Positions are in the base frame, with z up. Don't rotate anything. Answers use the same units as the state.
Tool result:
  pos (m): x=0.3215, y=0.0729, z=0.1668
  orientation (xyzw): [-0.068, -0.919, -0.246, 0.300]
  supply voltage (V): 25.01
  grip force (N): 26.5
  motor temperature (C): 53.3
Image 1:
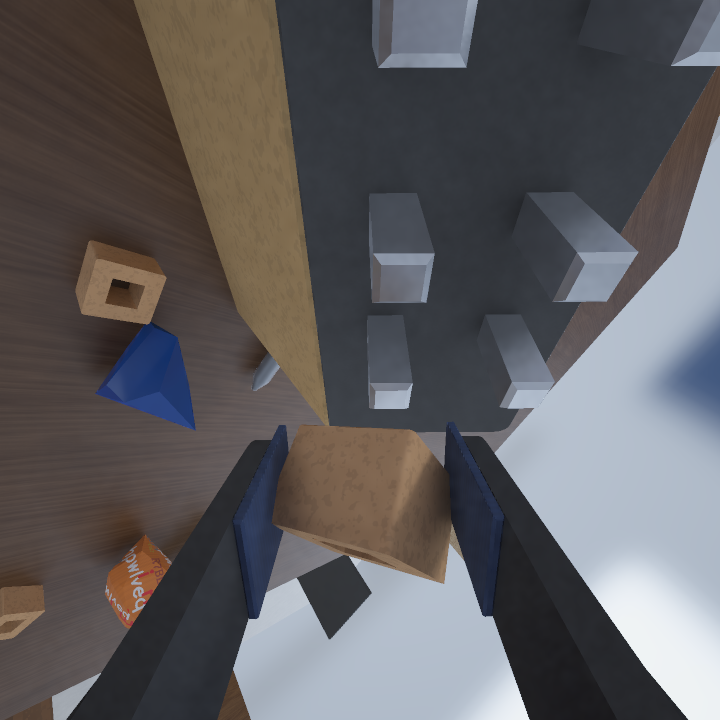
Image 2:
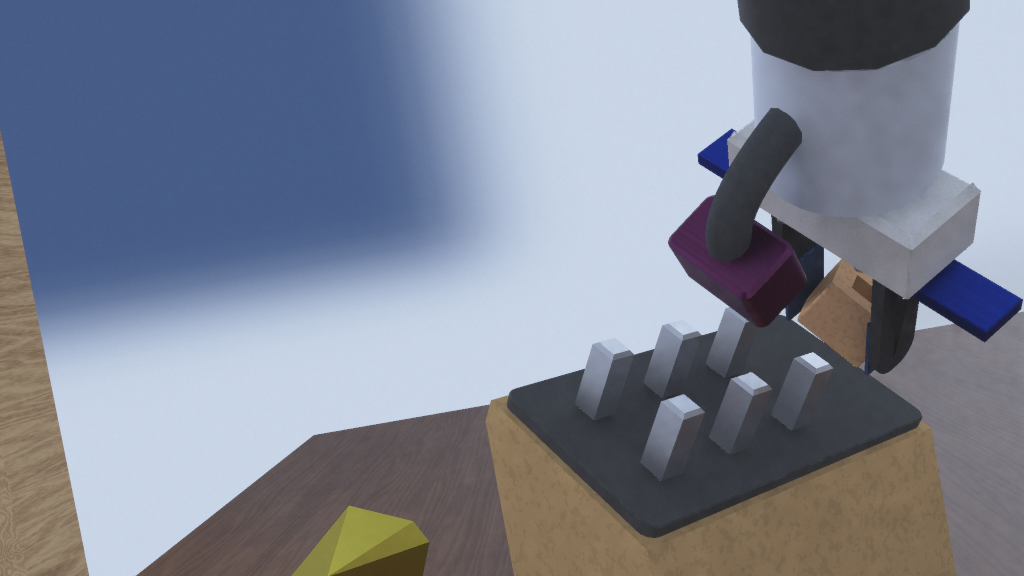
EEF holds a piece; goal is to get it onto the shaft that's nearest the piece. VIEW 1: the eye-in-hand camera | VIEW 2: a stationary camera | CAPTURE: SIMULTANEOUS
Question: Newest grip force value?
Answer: 26.5 N
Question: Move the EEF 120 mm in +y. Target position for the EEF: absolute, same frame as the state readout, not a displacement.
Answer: x=0.3215, y=0.1929, z=0.1668
